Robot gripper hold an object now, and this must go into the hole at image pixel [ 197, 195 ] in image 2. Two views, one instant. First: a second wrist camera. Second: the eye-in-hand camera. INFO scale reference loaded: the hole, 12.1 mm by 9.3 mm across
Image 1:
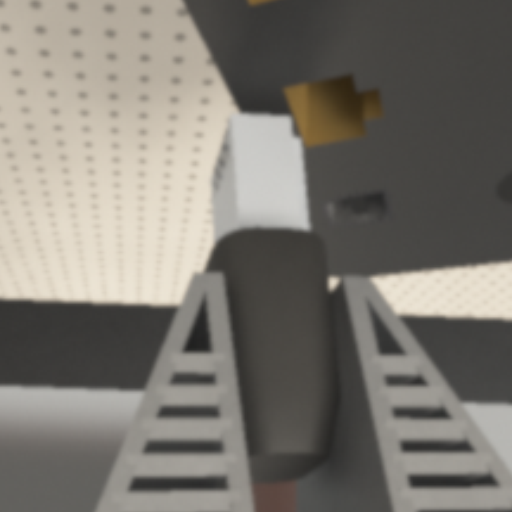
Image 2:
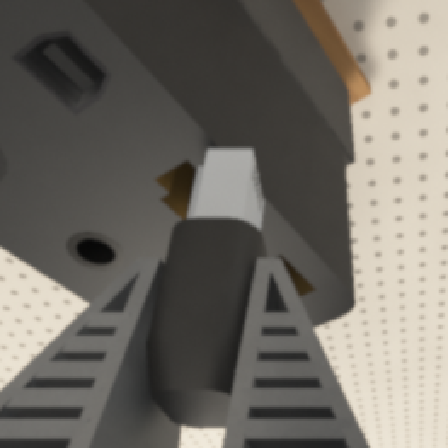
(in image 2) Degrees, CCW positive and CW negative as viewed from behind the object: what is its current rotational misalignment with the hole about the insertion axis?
-30°

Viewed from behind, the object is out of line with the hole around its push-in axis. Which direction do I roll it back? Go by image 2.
Counterclockwise

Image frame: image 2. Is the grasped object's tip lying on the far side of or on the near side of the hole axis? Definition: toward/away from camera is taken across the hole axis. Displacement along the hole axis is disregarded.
near side

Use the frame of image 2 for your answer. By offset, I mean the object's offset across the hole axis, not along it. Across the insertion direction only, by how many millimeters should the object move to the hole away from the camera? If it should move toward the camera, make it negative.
+7.2 mm

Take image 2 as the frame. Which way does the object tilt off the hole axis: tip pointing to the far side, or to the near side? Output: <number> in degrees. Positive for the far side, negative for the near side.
-9

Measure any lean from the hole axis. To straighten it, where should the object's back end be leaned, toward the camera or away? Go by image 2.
It should be leaned toward the camera.
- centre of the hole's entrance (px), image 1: (327, 113)
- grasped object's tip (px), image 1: (247, 148)
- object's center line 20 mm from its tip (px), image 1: (259, 308)
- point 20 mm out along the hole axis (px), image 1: (325, 290)
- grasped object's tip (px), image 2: (237, 176)
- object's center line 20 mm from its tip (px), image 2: (221, 283)
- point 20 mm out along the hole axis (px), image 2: (178, 286)
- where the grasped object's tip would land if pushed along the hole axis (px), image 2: (238, 168)
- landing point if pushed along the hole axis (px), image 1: (248, 131)
